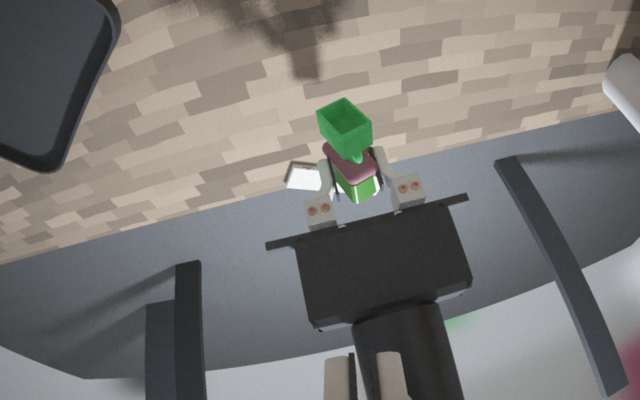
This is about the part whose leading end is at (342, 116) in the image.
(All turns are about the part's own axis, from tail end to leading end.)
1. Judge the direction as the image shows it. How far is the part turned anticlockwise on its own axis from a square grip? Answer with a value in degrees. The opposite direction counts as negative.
+19
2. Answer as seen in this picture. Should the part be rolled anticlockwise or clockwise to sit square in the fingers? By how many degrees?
19 deg clockwise
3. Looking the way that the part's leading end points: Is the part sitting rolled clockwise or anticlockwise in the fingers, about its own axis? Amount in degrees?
19 deg clockwise
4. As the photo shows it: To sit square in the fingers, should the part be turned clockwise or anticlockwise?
clockwise
